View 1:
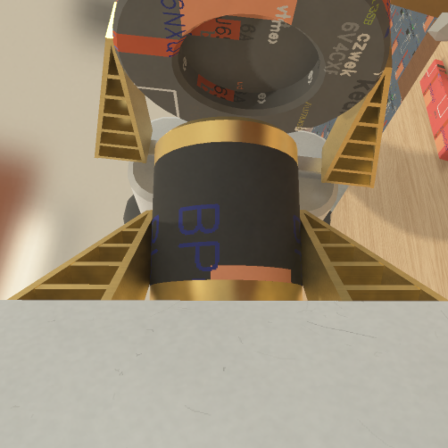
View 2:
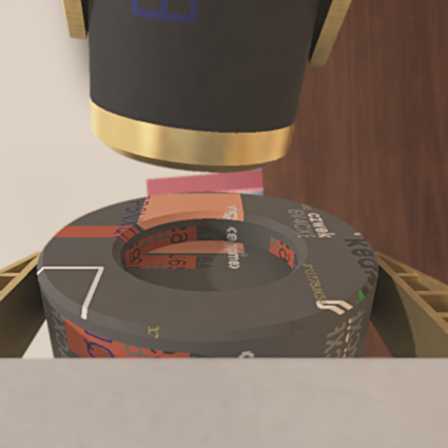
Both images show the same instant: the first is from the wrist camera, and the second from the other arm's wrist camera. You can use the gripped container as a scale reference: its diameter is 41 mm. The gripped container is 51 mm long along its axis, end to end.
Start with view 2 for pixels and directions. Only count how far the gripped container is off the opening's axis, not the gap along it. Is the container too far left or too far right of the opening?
left
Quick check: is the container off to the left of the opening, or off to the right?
It's off to the left.
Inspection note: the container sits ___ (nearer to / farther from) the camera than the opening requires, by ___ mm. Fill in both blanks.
Nearer to, 1.7 mm
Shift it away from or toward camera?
Away
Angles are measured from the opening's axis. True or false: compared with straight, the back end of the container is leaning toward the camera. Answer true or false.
true
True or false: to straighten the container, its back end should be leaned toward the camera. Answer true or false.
false
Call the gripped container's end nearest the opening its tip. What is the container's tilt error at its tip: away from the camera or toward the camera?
The tip is off by 3° away from the camera.
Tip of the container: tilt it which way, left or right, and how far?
6° to the right
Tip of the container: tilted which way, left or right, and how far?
6° to the left
